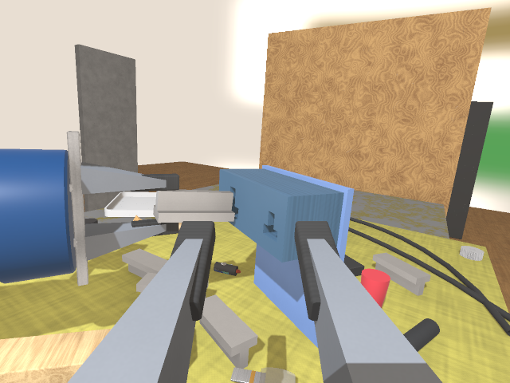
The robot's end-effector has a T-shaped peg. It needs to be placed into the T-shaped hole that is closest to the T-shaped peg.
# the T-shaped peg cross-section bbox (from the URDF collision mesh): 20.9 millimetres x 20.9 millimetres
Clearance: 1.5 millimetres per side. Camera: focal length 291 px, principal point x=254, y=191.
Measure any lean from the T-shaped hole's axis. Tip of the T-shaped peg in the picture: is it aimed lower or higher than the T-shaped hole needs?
lower
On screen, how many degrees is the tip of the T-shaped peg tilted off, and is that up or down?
4.7°, down
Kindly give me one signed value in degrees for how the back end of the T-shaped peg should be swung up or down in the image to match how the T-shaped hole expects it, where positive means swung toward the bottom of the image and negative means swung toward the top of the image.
+4.7°
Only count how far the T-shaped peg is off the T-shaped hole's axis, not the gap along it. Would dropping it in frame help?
No
